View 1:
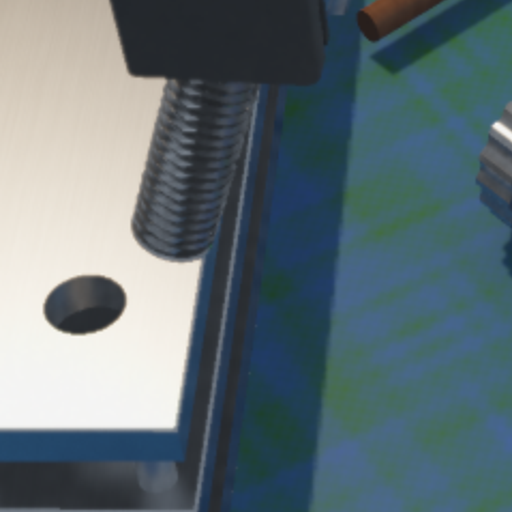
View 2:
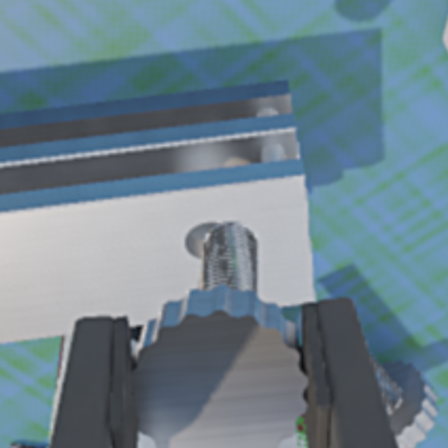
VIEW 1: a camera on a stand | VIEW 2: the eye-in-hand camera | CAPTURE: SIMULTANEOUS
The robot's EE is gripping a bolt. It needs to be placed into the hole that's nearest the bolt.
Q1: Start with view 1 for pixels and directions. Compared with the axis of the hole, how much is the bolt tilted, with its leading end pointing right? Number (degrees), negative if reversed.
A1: -20
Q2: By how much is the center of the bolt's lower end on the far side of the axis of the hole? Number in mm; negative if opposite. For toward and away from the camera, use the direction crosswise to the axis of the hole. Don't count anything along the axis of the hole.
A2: -8.9
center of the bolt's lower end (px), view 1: (171, 234)
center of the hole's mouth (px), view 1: (85, 304)
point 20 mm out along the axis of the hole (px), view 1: (52, 183)
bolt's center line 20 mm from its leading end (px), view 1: (207, 103)
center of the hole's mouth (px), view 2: (210, 241)
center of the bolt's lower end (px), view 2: (231, 245)
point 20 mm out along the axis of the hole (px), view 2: (214, 316)
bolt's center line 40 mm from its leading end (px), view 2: (220, 362)
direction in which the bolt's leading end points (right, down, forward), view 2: [-0.03, -0.23, 0.97]
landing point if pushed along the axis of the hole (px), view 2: (226, 185)
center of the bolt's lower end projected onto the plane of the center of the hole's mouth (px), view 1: (193, 333)
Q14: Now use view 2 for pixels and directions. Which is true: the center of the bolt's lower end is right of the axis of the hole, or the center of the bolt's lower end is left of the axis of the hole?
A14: right
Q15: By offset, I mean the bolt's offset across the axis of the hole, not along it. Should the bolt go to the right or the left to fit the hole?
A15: It should go to the left.
